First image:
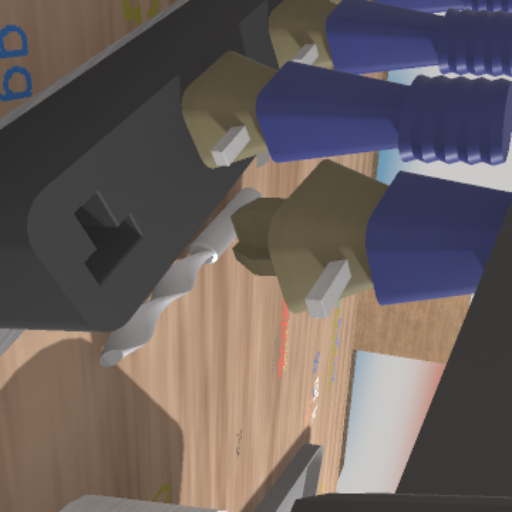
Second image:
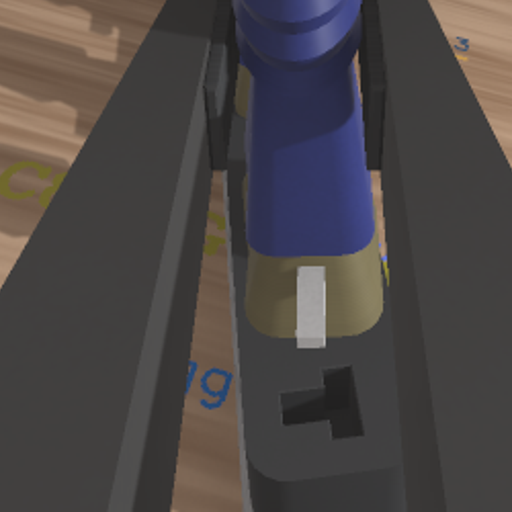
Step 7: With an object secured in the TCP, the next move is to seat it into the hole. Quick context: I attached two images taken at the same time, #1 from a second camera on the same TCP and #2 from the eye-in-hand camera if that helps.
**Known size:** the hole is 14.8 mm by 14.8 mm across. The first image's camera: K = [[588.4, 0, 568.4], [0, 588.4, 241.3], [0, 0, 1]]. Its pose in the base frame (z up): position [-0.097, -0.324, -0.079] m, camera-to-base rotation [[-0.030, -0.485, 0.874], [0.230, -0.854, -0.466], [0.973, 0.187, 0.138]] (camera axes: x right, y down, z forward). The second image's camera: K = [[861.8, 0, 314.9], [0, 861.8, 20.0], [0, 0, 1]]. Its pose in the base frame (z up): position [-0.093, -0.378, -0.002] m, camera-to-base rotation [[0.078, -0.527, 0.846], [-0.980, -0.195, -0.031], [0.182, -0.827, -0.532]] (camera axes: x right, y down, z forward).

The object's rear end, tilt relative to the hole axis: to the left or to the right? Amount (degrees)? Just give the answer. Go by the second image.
1° left
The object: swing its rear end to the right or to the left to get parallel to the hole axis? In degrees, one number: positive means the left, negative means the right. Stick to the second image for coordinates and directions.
-1
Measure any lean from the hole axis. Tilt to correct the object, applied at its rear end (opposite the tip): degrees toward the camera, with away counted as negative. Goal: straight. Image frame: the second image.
-2°
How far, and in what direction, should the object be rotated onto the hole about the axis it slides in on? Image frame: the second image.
8 degrees counterclockwise
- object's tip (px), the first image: [240, 230]
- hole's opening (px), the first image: [105, 231]
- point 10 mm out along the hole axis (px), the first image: [155, 233]
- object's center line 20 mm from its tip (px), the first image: [337, 233]
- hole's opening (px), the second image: [319, 403]
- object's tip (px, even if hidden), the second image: [317, 308]
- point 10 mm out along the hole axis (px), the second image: [318, 372]
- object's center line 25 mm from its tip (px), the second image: [311, 215]
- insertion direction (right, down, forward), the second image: [0.01, 0.83, 0.56]
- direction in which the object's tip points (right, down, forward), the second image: [0.04, 0.81, 0.59]
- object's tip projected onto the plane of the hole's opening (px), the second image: [318, 391]
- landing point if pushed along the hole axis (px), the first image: [113, 225]
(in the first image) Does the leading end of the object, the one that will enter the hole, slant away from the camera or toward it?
away
